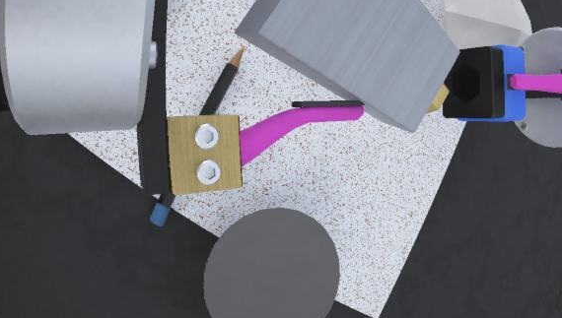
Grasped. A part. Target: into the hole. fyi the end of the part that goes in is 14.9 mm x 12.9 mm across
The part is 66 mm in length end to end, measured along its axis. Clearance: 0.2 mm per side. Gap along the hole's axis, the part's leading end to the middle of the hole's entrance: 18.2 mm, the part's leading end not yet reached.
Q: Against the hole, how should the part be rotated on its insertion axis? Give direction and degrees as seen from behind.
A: Anticlockwise 12°
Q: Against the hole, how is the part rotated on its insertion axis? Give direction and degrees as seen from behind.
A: Clockwise 12°
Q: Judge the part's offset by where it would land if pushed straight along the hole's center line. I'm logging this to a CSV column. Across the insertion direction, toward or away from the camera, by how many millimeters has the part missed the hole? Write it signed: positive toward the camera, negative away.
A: -0.9
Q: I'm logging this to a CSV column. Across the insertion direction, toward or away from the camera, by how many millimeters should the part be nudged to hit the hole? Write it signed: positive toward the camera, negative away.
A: 0.9
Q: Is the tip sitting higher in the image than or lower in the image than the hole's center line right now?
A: lower
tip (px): (432, 97)
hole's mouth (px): (465, 83)
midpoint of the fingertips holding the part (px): (357, 14)
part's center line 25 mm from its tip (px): (385, 56)
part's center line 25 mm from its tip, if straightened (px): (377, 98)
